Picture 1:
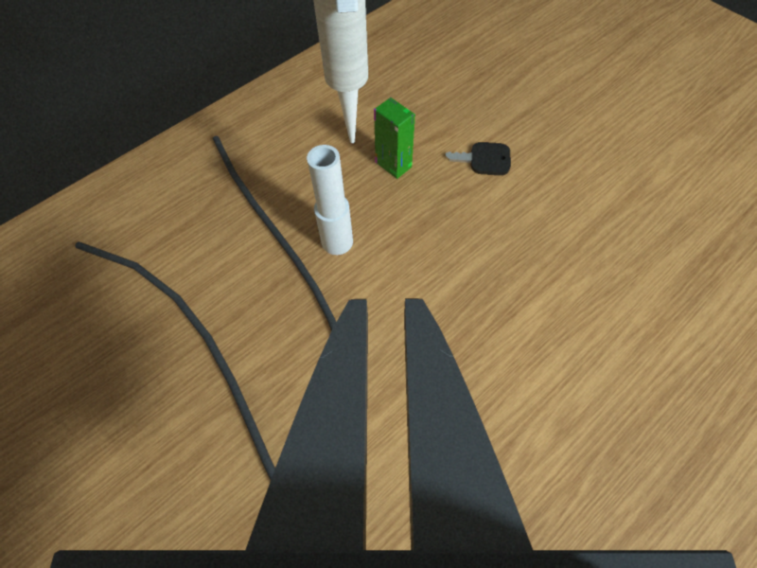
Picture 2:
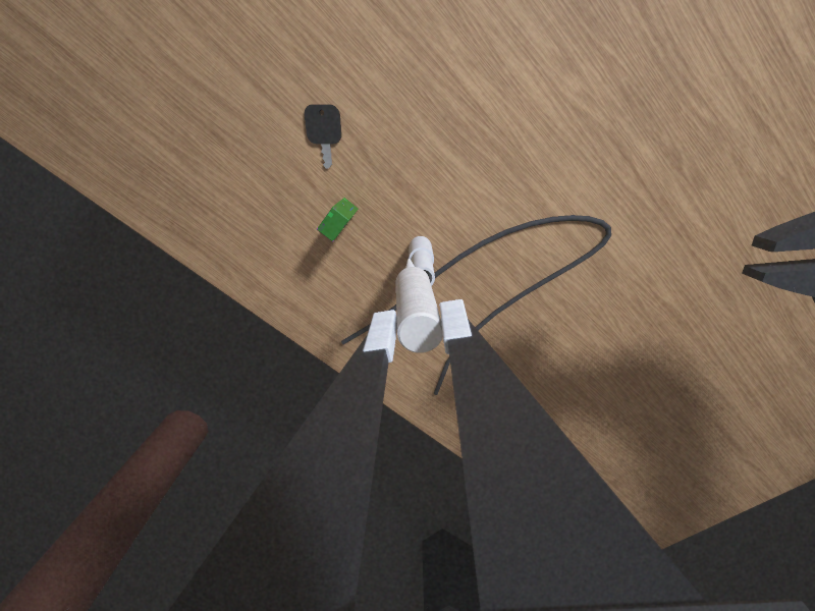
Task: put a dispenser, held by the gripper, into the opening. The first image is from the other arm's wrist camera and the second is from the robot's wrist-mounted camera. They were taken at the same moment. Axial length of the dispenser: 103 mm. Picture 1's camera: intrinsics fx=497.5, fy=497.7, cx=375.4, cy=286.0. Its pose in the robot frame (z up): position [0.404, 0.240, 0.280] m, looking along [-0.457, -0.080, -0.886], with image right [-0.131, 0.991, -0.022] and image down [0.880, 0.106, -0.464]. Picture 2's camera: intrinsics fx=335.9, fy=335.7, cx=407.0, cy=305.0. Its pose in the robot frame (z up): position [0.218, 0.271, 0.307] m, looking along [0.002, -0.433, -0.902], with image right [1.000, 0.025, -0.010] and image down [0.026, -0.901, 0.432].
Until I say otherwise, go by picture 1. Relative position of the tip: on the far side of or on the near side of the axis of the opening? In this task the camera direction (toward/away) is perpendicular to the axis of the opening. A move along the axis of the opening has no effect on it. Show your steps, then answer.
Picture 1: tip at (352, 141), opening at (323, 157)
Picture 2: tip at (409, 260), opening at (423, 278)
Let g be the gap along the axis, d the offset away from picture 1's camera, and s the offset to the right in picture 1
s ≈ 16.2 mm
In picture 1 it looks 5.8 mm out along the axis: 0.68 g + 0.73 d - 0.03 s = 5.8
In picture 2 it looks -8.6 mm across the axis (right is positive): -0.99 d - 0.13 s = -8.6
Solving: g = 2.2 mm, d = 6.6 mm
Answer: far side
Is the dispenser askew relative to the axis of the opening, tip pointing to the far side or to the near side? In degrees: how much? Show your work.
If it were straight, the dispenser would be seen about 44° from end-on
It's seen about 41° from end-on
Its back end leans 44 - 41 = 3° to the near side, so its tip points to the far side
Answer: 3° to the far side
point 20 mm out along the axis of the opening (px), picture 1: (318, 128)
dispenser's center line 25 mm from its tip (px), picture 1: (349, 105)
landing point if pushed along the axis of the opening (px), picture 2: (409, 259)
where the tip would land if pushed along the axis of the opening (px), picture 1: (352, 144)
